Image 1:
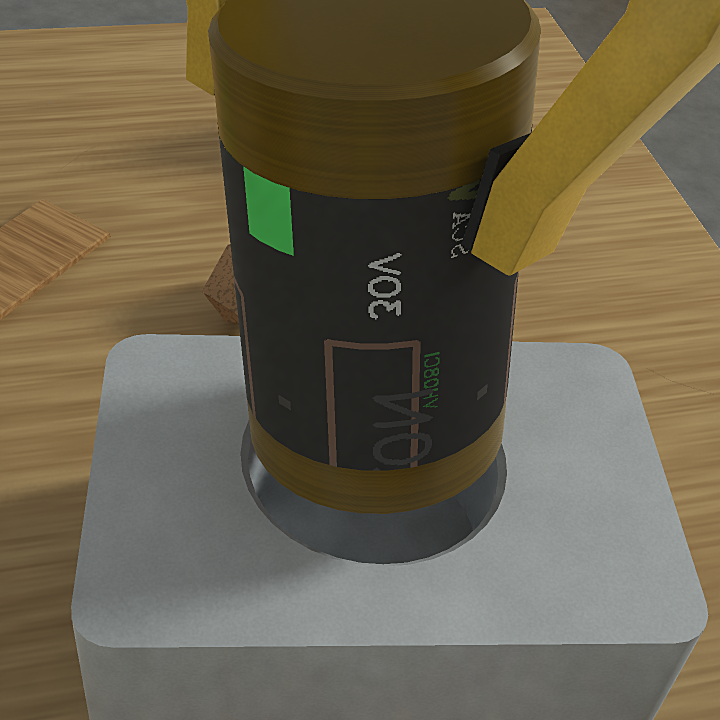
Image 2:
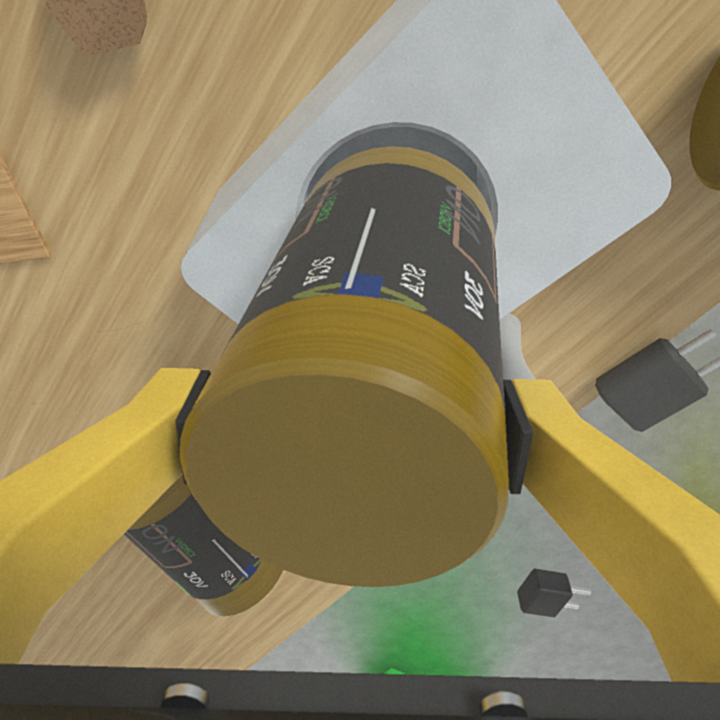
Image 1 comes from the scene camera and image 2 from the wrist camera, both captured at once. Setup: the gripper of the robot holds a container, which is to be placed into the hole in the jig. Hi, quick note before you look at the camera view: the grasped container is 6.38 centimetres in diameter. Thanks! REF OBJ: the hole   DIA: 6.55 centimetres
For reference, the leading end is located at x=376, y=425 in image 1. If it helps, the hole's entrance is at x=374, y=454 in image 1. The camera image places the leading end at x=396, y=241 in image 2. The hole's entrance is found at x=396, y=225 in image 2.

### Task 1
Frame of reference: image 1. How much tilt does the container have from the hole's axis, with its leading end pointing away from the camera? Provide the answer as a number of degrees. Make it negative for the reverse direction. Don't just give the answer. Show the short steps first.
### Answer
Leading end at x=376, y=425
50 mm back along its center line: x=375, y=263
If it were straight, that would be at x=398, y=275
The difference has a component of 10.9 px farther from the camera
At about 2.88 px/mm, that's 10.9 / 2.88 = 3.8 mm
Its tail end leans asin(3.8 / 50) = 4° that way, so its leading end points closer to the camera
=> -4
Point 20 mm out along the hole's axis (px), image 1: x=382, y=402
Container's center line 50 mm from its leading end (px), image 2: x=376, y=326
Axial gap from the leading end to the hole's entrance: 11.3 mm
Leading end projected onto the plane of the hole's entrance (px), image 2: x=395, y=226
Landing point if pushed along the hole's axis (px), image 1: x=372, y=454
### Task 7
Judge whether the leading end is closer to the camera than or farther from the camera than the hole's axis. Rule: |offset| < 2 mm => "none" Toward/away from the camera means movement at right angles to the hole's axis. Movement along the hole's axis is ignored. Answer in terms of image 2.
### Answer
none
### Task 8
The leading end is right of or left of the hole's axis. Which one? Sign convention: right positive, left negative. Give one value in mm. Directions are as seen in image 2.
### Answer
-0.5
